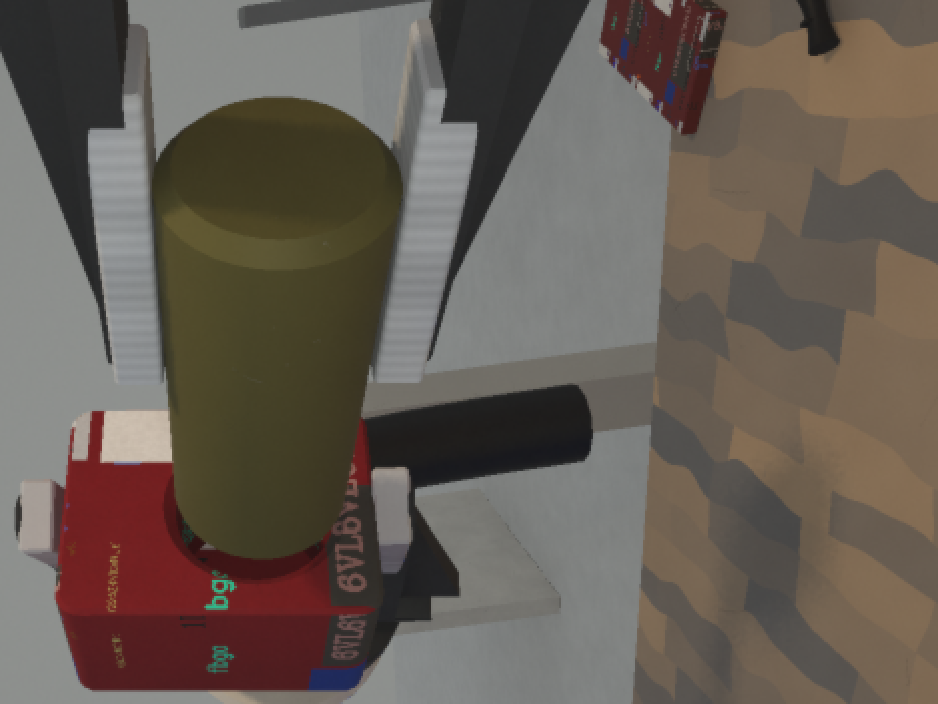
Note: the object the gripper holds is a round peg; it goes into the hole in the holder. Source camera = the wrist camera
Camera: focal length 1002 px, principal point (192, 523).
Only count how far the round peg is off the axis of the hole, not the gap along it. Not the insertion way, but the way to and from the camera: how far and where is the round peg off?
5 mm too close to the camera

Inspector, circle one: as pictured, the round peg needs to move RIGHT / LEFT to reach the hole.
Left

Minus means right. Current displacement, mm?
-1 mm

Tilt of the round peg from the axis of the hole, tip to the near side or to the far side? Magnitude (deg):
2 deg to the far side

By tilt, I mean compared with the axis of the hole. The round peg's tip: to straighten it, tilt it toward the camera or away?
Toward, by 2°.

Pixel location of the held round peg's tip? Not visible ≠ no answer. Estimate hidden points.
(259, 491)

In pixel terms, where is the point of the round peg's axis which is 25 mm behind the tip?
(265, 386)

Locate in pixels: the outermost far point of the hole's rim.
(258, 441)

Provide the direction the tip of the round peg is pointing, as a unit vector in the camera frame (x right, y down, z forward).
[0.03, 0.53, 0.85]

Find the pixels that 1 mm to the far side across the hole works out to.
5.0

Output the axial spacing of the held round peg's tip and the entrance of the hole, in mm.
11

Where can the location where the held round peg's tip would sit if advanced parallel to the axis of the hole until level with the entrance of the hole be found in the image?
(257, 531)

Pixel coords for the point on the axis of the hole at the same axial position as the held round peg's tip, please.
(256, 464)

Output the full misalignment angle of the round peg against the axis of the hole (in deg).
2
